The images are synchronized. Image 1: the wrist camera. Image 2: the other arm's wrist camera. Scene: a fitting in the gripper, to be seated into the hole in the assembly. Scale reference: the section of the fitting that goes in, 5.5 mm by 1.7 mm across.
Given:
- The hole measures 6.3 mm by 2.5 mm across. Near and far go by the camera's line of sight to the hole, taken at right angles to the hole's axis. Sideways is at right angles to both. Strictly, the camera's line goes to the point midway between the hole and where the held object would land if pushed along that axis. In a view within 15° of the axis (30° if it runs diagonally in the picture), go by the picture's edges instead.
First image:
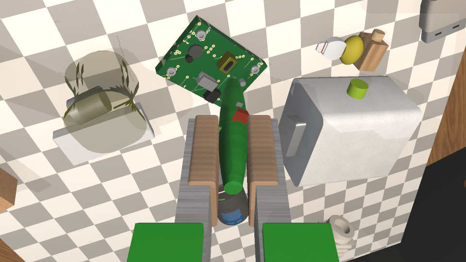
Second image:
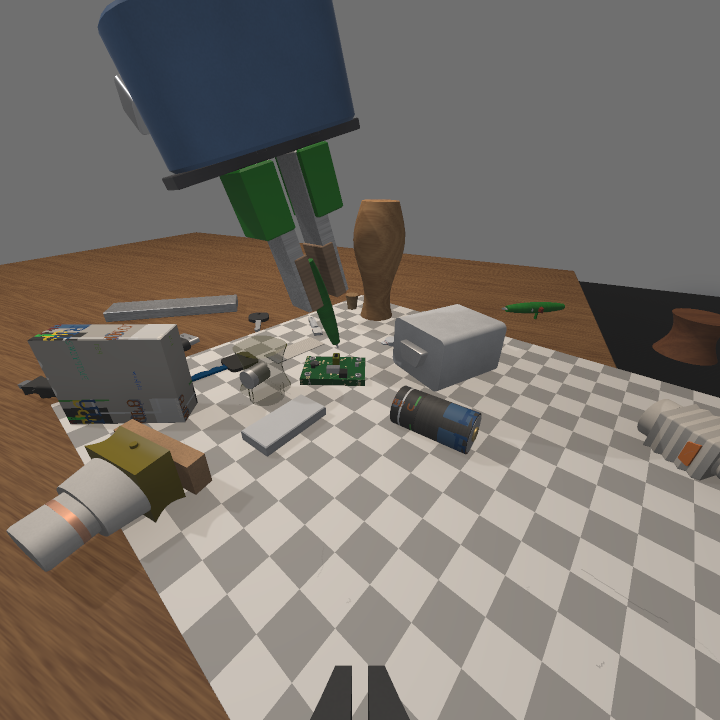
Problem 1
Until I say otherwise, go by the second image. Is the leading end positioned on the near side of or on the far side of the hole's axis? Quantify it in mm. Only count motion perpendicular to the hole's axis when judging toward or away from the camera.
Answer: Near side, 1.7 mm
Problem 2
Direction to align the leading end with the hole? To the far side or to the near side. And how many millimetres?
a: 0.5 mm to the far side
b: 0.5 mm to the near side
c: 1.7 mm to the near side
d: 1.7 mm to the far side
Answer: d
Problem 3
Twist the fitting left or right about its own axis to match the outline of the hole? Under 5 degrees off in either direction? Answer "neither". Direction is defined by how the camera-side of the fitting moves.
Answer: Left
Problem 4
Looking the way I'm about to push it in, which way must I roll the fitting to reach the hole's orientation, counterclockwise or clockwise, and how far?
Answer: Clockwise, 20°.
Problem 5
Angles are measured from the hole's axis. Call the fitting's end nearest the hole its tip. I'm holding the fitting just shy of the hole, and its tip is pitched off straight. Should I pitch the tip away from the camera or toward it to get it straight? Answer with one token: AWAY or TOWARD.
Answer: TOWARD
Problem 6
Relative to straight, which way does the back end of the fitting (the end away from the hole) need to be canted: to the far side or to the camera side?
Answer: Far side
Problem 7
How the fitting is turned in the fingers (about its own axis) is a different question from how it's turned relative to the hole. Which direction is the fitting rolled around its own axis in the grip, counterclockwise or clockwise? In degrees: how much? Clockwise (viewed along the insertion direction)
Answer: Clockwise, 22 degrees
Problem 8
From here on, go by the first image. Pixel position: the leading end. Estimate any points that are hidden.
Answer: x=233, y=78
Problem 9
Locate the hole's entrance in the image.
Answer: x=228, y=66
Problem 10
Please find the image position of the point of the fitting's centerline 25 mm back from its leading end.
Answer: x=233, y=107
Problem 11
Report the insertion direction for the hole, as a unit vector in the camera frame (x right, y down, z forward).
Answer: [-0.28, -0.66, 0.70]
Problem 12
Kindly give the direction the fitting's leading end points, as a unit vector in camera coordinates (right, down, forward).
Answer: [0.00, -0.65, 0.76]
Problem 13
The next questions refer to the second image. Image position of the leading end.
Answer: x=337, y=347
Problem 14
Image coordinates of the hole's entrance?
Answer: x=336, y=355
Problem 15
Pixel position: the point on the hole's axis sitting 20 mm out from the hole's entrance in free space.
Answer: x=335, y=333
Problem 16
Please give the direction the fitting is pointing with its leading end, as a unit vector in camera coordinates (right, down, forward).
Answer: [0.23, 0.77, 0.59]
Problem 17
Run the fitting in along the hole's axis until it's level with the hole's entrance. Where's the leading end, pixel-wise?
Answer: x=337, y=356
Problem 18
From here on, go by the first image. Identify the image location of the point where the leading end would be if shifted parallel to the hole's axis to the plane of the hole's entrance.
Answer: x=228, y=69
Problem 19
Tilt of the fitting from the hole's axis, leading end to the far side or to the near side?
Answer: Far side
